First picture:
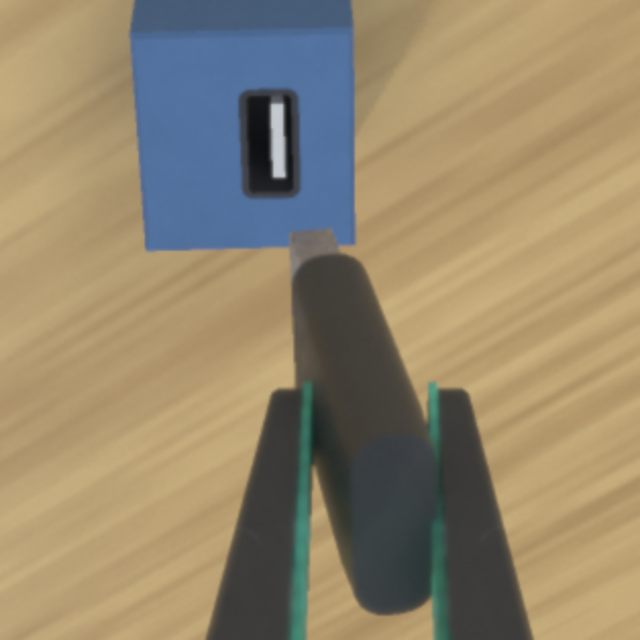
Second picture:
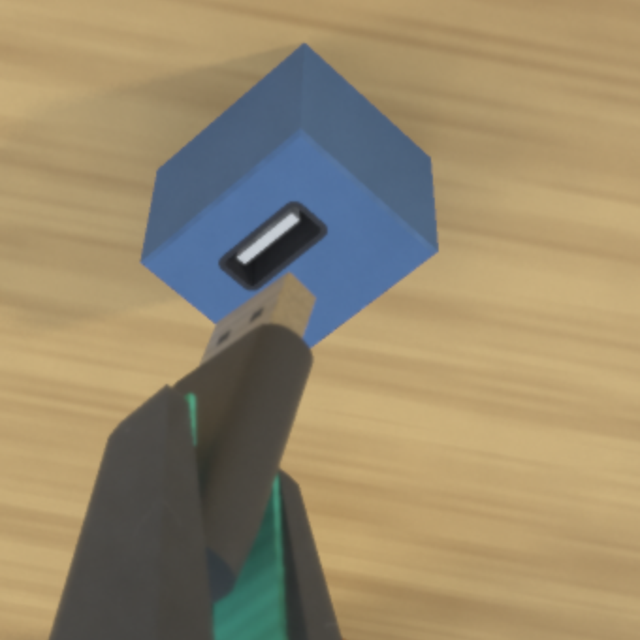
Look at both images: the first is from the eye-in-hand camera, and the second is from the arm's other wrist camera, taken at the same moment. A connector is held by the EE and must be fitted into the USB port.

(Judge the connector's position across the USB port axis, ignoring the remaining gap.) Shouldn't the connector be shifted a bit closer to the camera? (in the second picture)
No
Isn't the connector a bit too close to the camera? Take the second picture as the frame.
Yes
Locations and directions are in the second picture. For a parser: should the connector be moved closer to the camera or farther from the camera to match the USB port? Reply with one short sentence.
It should be moved farther from the camera.
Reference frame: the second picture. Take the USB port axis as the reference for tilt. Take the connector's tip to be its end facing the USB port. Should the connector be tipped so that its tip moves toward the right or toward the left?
Its tip should move toward the left.
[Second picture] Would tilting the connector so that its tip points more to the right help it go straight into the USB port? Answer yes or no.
no
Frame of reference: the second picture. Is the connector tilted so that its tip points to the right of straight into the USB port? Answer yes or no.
yes
